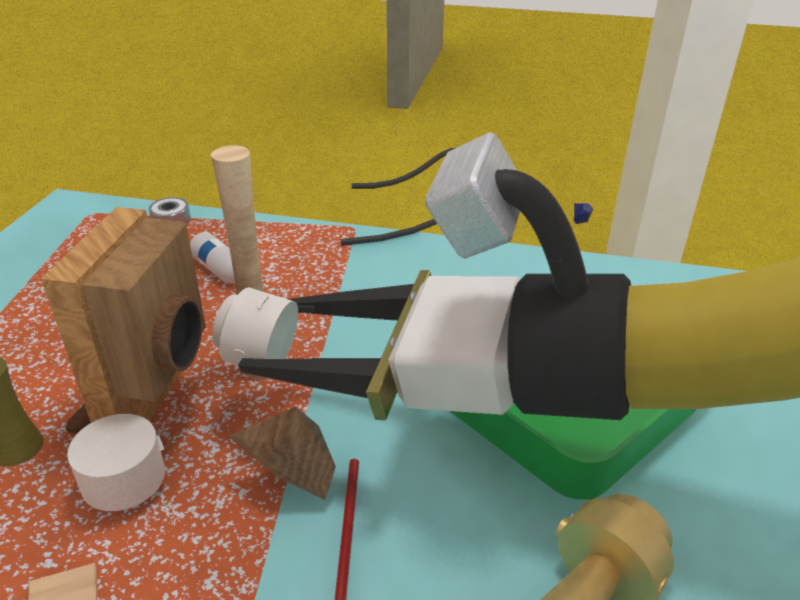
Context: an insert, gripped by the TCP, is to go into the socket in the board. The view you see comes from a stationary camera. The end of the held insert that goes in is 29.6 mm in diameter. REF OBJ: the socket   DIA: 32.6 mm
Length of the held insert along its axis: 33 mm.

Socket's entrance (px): (186, 334)
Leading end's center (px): (225, 320)
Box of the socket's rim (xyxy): [171, 302, 200, 365]
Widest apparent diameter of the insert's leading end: 53 px
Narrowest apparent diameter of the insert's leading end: 20 px
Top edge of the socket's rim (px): (191, 302)
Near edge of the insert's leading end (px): (215, 318)
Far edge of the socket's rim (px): (199, 335)
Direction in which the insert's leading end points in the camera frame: [-0.95, -0.29, 0.16]
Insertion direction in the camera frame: [-0.98, -0.12, 0.15]
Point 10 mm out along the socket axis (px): (204, 336)
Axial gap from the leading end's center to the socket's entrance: 14 mm
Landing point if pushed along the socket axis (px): (201, 317)
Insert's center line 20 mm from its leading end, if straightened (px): (261, 325)
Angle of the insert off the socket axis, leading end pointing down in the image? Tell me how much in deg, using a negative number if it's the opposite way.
-10
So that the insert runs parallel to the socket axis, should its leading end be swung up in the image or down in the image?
Down
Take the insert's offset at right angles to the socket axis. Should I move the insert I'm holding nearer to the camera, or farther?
I should move it nearer.
